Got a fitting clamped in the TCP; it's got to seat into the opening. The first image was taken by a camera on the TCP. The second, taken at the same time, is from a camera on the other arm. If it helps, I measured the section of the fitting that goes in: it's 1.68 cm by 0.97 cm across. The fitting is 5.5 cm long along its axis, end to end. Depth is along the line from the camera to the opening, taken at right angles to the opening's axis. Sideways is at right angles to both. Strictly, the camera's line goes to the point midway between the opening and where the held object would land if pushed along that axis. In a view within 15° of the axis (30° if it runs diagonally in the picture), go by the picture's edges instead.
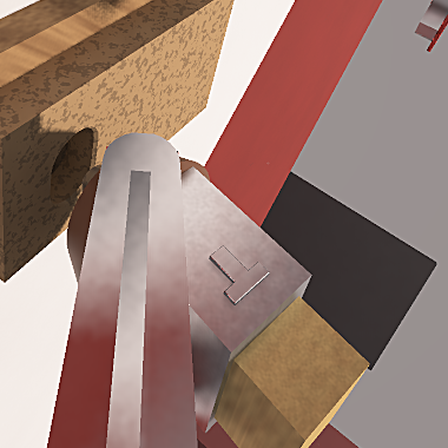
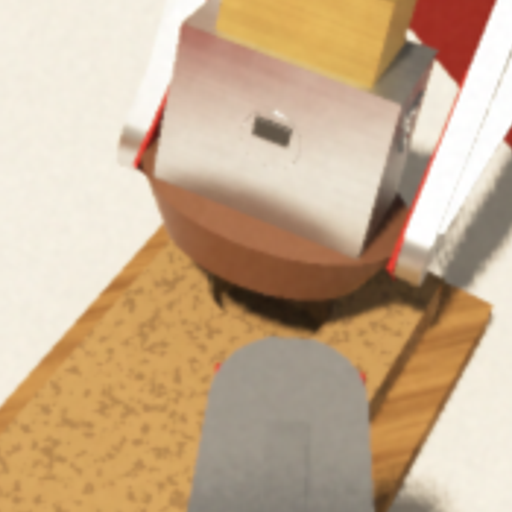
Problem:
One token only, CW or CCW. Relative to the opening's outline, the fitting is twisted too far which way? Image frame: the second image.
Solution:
CCW
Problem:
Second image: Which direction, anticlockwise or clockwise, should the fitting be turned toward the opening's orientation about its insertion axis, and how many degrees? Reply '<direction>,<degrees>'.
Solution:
clockwise,6
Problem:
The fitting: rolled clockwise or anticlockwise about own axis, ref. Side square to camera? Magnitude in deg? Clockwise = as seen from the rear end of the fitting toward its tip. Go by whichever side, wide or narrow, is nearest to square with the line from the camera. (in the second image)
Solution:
15° clockwise
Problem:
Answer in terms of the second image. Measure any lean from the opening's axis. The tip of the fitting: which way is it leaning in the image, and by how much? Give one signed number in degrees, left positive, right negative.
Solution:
5°
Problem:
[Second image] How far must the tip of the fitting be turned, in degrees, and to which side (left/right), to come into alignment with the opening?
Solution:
5 degrees, right
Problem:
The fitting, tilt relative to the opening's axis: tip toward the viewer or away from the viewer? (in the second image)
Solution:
Toward
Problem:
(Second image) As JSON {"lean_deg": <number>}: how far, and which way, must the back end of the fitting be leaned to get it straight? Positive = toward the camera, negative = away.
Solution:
{"lean_deg": 10}
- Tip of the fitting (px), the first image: (94, 182)
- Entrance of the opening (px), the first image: (74, 168)
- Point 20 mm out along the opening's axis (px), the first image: (153, 228)
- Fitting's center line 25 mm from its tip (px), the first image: (179, 276)
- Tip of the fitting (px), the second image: (255, 277)
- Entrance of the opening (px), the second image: (270, 295)
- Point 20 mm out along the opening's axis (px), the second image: (281, 204)
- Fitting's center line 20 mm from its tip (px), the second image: (280, 171)
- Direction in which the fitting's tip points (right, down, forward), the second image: [-0.20, 0.84, 0.50]
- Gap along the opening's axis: 4 mm
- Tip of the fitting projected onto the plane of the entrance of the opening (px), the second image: (253, 295)
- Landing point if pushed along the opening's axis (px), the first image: (79, 171)
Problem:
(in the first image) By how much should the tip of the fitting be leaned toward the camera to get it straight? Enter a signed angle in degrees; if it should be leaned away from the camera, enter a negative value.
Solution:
7°
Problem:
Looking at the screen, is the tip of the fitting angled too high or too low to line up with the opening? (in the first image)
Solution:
Too high
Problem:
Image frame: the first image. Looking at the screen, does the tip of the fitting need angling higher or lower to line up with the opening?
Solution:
Lower
